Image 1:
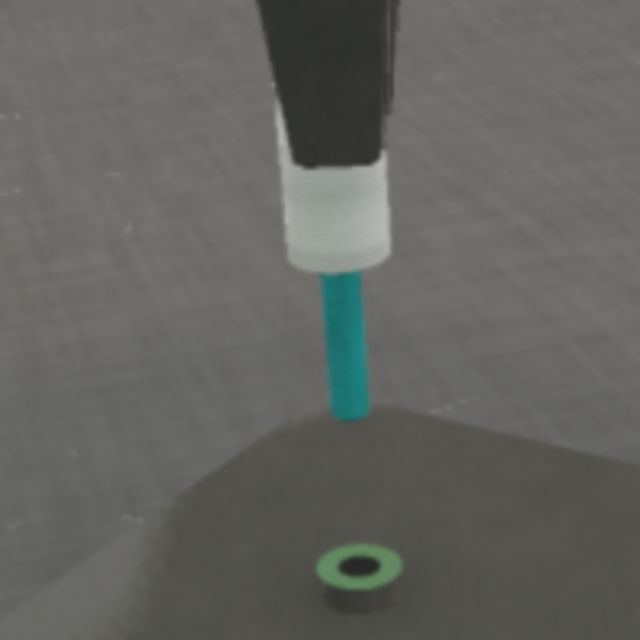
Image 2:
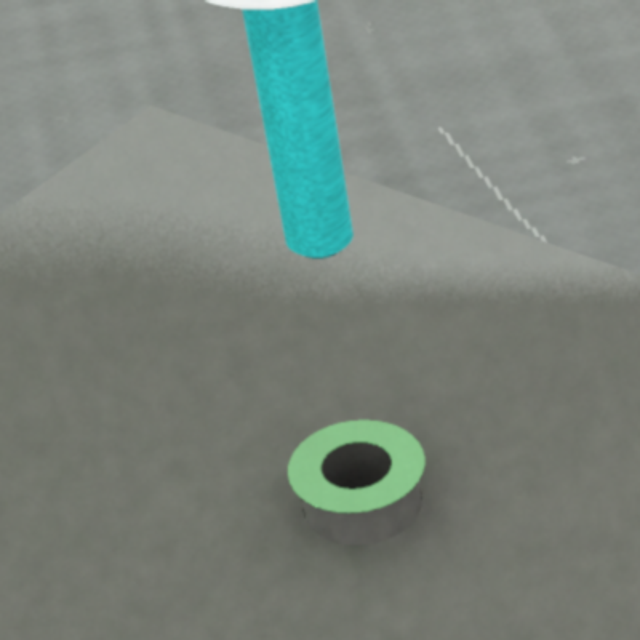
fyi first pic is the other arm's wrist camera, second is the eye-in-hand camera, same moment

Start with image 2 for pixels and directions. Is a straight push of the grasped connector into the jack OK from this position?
Yes. It's lined up and straight, so guide it straight in.
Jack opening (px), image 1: (359, 566)
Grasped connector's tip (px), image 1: (350, 415)
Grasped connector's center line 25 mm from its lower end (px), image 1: (334, 186)
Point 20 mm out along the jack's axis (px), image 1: (347, 398)
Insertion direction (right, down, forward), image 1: [0.11, 0.91, 0.41]
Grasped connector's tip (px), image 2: (320, 245)
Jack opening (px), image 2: (356, 465)
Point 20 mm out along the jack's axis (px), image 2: (313, 213)
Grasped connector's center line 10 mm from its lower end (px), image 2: (295, 95)
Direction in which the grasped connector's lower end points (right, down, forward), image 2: [0.00, 0.68, 0.73]
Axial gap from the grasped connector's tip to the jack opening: 1.8 cm
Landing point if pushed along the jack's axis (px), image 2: (358, 467)
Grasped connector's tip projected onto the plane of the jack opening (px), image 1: (361, 565)

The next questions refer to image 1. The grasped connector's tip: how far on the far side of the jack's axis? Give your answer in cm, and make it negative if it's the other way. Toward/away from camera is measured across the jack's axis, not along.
0.0
